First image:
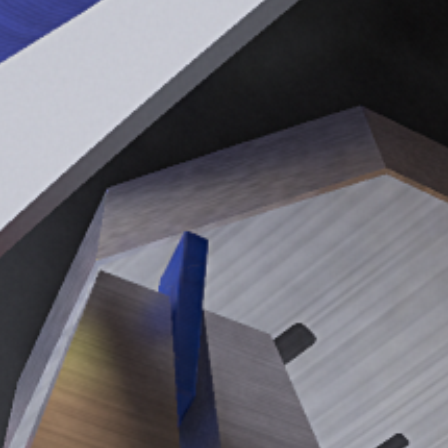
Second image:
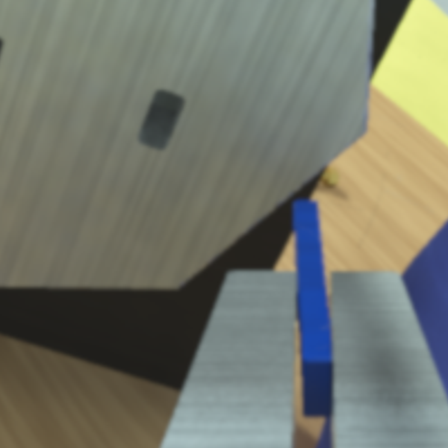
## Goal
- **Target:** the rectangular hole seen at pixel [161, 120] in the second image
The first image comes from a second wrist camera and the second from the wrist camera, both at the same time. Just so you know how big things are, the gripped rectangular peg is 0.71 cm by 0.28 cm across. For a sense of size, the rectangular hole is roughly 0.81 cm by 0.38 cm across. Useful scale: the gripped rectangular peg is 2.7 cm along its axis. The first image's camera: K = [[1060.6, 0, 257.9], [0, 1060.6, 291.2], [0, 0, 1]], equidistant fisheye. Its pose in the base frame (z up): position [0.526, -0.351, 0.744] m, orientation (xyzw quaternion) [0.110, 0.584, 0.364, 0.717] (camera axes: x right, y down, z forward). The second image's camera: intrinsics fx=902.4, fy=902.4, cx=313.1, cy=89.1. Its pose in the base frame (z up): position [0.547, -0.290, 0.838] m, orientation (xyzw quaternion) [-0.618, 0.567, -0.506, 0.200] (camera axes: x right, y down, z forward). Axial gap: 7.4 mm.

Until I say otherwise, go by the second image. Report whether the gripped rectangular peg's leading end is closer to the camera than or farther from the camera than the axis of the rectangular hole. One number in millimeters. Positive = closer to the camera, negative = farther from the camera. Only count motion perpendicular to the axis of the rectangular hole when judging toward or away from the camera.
-7.0
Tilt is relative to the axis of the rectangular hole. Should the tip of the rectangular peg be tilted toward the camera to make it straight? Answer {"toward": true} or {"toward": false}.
{"toward": true}
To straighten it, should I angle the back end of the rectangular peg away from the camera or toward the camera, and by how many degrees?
Away from the camera, 3 degrees
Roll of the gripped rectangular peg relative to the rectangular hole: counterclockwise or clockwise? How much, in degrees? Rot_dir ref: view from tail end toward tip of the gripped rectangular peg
counterclockwise, 23°
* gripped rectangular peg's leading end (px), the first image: (184, 260)
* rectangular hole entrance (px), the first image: (283, 349)
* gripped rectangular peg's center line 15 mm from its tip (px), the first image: (174, 340)
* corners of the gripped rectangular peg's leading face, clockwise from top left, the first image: (185, 228), (210, 238), (182, 291), (158, 281)
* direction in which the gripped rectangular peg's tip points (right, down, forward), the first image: [0.00, -0.52, 0.85]
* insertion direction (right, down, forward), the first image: [-0.06, -0.51, 0.86]
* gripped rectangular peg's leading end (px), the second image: (305, 225)
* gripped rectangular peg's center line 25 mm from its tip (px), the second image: (317, 373)
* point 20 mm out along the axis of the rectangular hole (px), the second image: (130, 215)
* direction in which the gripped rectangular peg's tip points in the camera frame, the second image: [-0.05, -0.41, 0.91]
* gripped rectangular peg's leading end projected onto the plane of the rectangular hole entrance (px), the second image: (306, 191)
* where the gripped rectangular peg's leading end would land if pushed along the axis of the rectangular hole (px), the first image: (184, 228)
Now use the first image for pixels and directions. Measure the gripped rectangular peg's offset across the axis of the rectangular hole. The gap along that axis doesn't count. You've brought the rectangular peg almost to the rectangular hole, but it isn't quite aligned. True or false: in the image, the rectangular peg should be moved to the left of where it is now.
False
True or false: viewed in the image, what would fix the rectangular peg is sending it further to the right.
True
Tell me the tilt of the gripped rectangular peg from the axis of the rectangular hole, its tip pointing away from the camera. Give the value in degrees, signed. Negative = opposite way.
-1
